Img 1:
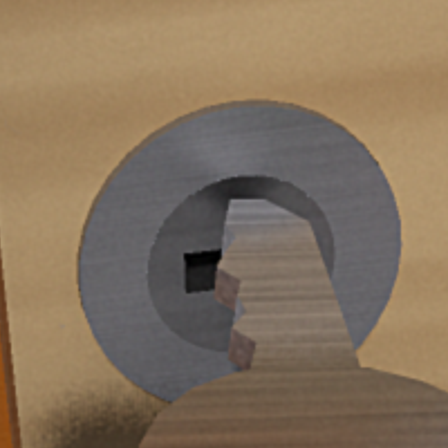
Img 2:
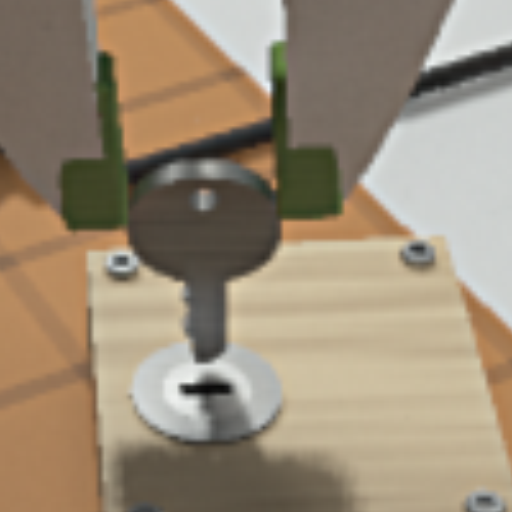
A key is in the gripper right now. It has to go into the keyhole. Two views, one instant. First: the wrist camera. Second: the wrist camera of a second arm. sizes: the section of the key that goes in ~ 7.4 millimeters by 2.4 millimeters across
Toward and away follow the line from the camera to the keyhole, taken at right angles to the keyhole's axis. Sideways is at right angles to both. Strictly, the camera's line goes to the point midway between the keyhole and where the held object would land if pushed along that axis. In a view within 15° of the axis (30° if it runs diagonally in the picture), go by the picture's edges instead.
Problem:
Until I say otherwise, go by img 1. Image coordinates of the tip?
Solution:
(244, 214)

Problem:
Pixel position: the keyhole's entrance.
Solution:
(240, 266)

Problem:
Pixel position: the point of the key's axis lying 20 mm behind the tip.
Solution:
(300, 396)

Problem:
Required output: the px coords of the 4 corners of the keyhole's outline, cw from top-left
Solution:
(183, 253), (297, 238), (297, 279), (185, 293)

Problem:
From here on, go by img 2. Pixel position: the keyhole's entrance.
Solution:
(206, 389)

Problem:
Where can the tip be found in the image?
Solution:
(203, 357)

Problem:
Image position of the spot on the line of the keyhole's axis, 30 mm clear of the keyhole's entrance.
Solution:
(212, 234)

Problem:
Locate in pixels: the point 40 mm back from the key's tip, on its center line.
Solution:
(204, 175)

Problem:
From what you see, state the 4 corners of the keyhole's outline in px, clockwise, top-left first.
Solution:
(179, 383), (231, 381), (233, 394), (181, 397)

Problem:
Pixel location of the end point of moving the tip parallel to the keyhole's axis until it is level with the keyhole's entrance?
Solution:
(203, 368)

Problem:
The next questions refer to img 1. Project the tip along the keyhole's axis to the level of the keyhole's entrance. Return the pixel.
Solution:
(237, 201)

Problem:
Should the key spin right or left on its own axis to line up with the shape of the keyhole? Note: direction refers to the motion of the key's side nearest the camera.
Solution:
left

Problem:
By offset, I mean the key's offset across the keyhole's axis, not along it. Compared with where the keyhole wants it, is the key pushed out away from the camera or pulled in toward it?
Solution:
Pulled in

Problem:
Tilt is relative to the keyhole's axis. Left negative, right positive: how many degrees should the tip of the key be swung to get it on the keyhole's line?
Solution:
-5°

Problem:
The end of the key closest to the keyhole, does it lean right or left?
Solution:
It leans right.

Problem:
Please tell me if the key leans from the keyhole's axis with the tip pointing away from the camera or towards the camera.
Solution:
towards

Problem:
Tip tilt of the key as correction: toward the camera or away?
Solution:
As correction, the tip should be tilted 8° away from the camera.

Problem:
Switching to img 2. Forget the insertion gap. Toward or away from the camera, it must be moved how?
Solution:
Toward the camera

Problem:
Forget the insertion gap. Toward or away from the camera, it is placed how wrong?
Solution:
Too far away from the camera
